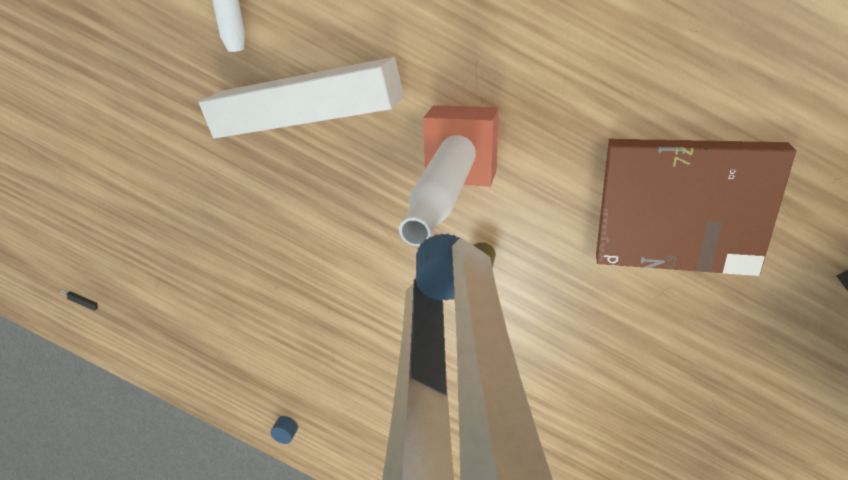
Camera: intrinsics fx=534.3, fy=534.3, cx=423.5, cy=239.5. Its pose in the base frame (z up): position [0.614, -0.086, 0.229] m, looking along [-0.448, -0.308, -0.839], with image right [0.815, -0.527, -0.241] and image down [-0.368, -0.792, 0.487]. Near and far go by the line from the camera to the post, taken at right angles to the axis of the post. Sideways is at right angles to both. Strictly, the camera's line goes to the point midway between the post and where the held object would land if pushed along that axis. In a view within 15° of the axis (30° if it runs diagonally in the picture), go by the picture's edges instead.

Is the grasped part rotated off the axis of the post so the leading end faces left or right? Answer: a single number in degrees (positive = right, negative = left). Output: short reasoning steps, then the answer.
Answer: Leading end at (443, 255)
10 mm back along its center line: (444, 275)
If it were straight, that would be at (437, 271)
The difference has a component of 8.3 px right
At about 3.12 px/mm, that's 8.3 / 3.12 = 2.7 mm
Its tail end leans asin(2.7 / 10) = 16° that way, so its leading end points left
Answer: -16
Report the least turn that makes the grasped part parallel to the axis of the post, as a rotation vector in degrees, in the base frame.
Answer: [-13, -8, 0]
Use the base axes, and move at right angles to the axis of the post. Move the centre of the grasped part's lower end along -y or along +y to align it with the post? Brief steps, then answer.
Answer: Move right ≈ -12.5 mm, along [0.58, -0.81, 0.00]
Move farther from the camera ≈ 3.3 mm, along [-0.81, -0.58, 0.00]
y: -12.5 × -0.81 + 3.3 × -0.58 = 8.2 mm
Answer: +y
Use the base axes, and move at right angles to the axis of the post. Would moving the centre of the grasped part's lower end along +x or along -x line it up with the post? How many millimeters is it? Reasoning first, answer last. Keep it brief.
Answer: Move right ≈ -12.5 mm, along [0.58, -0.81, 0.00]
Move farther from the camera ≈ 3.3 mm, along [-0.81, -0.58, 0.00]
x: -12.5 × 0.58 + 3.3 × -0.81 = -9.9 mm
Answer: -x, 9.9 mm
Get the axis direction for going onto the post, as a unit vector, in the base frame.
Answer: [0.00, 0.00, -1.00]
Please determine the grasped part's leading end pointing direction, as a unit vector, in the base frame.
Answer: [-0.14, 0.23, -0.96]
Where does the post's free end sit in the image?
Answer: (414, 232)
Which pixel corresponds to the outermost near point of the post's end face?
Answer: (420, 219)
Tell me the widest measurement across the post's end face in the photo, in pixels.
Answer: 33 px
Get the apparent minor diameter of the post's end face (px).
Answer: 28 px
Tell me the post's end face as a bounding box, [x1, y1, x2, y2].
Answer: [399, 217, 430, 246]
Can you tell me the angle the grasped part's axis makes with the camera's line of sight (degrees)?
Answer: 39 degrees
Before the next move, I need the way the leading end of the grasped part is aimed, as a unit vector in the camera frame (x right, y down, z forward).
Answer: [0.00, -0.60, 0.80]
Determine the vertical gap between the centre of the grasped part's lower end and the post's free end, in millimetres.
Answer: 10.7 mm
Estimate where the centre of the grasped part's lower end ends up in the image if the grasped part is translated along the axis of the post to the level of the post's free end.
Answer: (449, 240)
